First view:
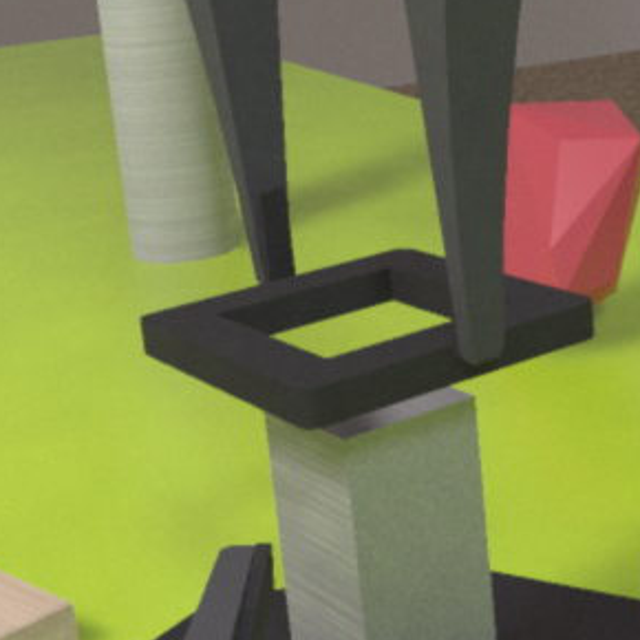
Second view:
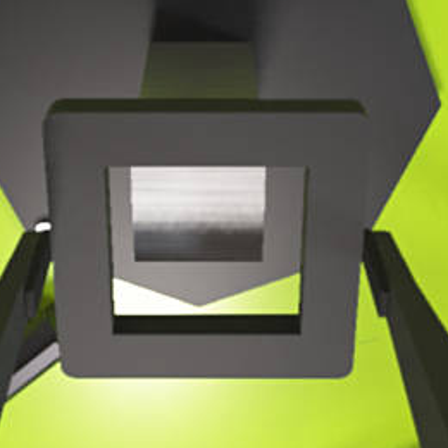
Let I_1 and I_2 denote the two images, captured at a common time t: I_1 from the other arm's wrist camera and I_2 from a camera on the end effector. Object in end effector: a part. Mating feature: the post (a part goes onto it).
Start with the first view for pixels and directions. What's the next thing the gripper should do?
It's lined up and straight, so slide it straight on.
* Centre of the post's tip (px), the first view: (367, 398)
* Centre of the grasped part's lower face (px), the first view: (364, 345)
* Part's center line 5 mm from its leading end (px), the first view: (361, 316)
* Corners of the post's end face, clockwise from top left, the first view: (262, 401), (388, 362), (475, 396), (344, 440)
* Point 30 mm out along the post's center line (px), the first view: (349, 226)
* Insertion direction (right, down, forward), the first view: [0.08, 0.96, 0.25]
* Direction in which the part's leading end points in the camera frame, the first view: [0.08, 0.96, 0.25]
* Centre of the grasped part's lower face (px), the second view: (206, 235)
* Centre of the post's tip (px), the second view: (198, 205)
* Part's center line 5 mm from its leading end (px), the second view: (206, 250)
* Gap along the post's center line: 10.1 mm
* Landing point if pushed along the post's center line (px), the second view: (206, 207)
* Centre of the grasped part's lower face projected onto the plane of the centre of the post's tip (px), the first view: (370, 402)

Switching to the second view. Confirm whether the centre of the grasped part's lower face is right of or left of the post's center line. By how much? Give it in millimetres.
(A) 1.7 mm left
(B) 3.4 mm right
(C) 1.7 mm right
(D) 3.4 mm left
C

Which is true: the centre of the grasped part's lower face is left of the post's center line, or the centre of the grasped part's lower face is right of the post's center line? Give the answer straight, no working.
Right
